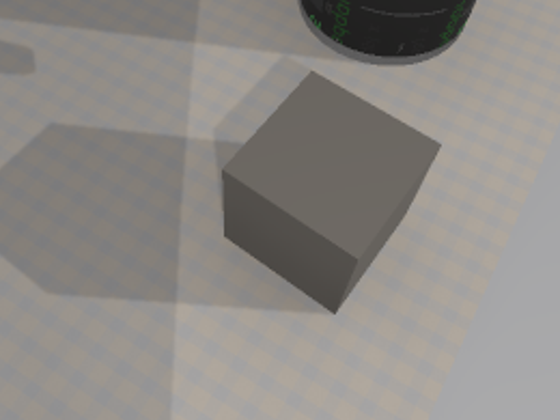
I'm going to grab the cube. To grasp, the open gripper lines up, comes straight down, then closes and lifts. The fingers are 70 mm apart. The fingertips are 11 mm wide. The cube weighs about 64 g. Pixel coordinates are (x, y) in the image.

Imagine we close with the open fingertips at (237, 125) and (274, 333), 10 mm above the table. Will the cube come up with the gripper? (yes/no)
no
